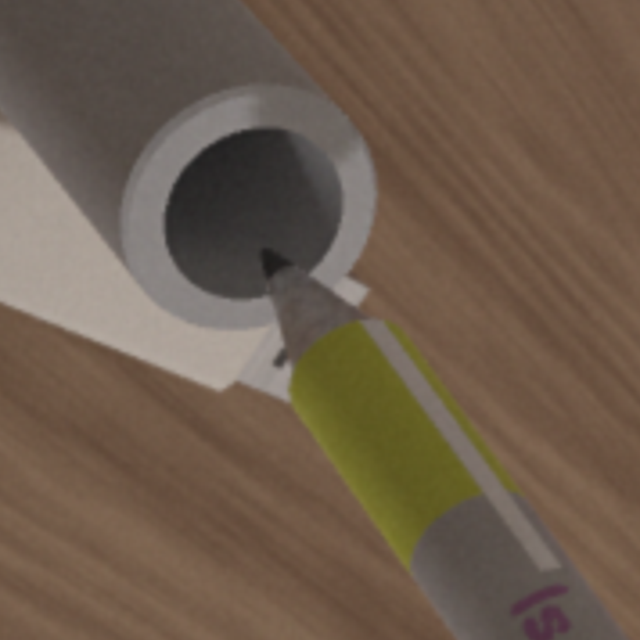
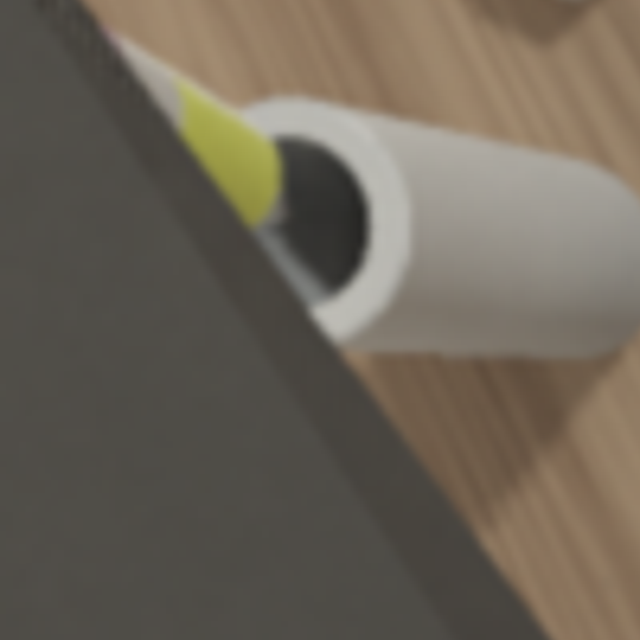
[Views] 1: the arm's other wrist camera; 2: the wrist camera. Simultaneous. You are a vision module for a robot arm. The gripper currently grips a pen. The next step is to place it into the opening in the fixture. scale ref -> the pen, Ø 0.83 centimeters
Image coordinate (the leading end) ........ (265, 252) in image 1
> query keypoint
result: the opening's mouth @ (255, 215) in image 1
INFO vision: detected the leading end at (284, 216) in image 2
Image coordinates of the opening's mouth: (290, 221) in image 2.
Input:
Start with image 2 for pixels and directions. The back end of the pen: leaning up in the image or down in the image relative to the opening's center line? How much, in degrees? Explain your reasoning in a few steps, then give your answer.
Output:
Leading end at (284, 216)
10 mm back along its center line: (224, 179)
If it were straight, that would be at (223, 208)
The difference has a component of 28.3 px up in the image
At about 15.54 px/mm, that's 28.3 / 15.54 = 1.8 mm
Its back end leans asin(1.8 / 10) = 10° that way, so its leading end points down in the image
Answer: 10 deg up
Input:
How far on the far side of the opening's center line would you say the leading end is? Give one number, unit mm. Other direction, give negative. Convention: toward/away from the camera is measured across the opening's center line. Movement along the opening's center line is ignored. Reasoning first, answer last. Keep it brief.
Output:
Image 2: leading end at (284, 216), opening at (290, 221)
Image 1: leading end at (265, 252), opening at (255, 215)
Let g be the gap along the axis, d the offset away from image 2's camera, and s the offset downward in image 2
s ≈ -0.3 mm
In image 2 it looks 0.4 mm out along the axis: 0.39 g + 0.92 d = 0.4
In image 1 it looks 1.9 mm out along the axis: 0.63 g + 0.35 d - 0.69 s = 1.9
Solving: g = 3.2 mm, d = -0.9 mm
Answer: -0.9
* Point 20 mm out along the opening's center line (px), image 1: (408, 396)
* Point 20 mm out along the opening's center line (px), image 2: (164, 205)
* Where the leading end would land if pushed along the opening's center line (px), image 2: (304, 218)
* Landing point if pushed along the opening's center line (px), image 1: (241, 224)
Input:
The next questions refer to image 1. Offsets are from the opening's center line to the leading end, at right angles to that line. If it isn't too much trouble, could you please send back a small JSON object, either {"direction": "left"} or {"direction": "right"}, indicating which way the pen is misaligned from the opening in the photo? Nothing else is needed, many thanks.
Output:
{"direction": "left"}
